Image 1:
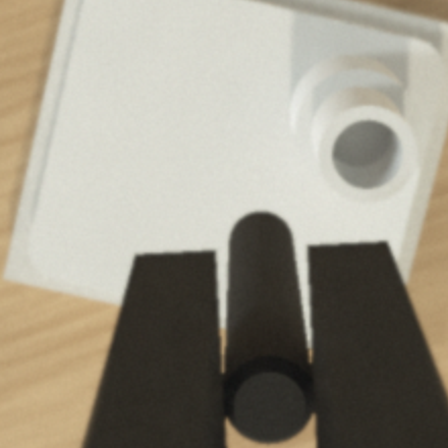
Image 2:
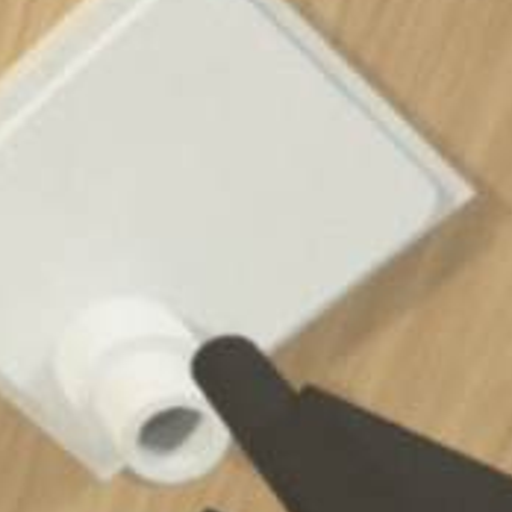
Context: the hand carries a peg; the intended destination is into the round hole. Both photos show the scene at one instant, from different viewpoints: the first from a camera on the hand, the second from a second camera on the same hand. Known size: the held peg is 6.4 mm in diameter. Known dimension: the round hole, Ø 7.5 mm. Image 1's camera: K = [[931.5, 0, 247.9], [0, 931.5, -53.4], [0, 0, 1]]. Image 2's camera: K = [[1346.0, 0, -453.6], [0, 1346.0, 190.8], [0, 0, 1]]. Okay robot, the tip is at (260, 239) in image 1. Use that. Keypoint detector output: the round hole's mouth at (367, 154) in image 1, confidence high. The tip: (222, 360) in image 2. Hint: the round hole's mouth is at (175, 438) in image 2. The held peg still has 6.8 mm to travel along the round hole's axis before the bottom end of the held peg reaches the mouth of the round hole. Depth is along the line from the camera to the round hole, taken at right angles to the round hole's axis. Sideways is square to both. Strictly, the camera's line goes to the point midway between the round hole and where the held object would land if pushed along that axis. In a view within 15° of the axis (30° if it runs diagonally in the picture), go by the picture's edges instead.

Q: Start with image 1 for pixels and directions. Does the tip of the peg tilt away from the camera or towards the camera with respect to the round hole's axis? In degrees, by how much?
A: 0.0°

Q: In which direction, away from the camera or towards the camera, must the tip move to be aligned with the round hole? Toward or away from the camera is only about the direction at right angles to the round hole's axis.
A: towards

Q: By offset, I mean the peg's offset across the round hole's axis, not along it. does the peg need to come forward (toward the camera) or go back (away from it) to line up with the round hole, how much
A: forward, 3.7 mm

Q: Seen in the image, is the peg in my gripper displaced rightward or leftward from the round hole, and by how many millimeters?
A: Leftward, 12.4 mm

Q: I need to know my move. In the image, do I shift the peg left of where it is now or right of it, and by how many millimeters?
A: Right of it, 12.4 mm
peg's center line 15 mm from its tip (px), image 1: (264, 312)
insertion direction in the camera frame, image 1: [-0.01, -0.09, 1.00]
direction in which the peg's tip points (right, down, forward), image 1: [-0.01, -0.09, 1.00]
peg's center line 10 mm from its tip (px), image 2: (268, 419)
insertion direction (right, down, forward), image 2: [0.07, -0.39, 0.92]
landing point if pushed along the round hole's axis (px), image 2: (194, 324)
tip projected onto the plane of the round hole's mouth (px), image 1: (259, 213)
